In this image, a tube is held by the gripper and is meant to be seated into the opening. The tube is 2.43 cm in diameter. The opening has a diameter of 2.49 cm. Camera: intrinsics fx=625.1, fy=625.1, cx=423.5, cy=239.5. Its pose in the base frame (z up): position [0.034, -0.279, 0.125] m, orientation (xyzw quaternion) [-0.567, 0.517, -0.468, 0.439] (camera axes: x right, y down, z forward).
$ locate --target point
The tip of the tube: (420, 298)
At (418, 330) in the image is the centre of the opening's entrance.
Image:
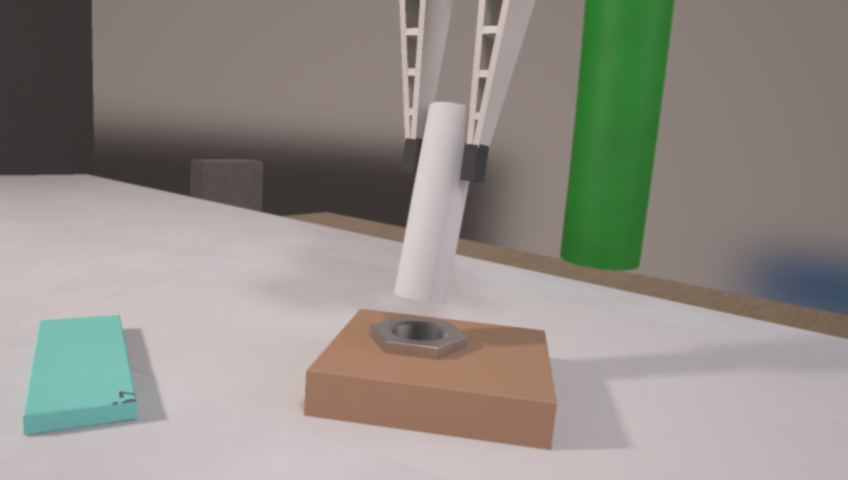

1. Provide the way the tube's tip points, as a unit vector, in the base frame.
[-0.17, 0.10, -0.98]
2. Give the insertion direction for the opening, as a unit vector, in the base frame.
[0.00, 0.00, -1.00]
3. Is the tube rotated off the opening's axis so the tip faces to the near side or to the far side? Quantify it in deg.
near side, 10°
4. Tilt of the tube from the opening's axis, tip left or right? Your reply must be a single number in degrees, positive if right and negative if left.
-6
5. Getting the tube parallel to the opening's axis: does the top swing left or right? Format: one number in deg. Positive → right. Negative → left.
-6
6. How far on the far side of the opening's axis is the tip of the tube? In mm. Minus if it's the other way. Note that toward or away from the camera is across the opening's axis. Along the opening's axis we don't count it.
+4.2
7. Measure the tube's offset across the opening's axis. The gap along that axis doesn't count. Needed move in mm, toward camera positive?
4.2 mm
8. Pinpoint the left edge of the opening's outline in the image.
(391, 328)
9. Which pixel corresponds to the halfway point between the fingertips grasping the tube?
(441, 177)
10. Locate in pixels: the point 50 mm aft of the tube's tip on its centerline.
(440, 191)
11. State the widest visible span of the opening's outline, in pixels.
55 px
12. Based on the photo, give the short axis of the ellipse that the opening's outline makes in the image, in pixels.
17 px
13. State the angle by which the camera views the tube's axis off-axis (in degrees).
85°
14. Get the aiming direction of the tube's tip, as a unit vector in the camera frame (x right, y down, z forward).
[-0.19, 0.98, 0.00]
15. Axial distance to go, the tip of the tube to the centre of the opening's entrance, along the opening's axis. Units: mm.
13.9 mm
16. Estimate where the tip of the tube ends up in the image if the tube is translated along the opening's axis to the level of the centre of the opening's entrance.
(417, 327)
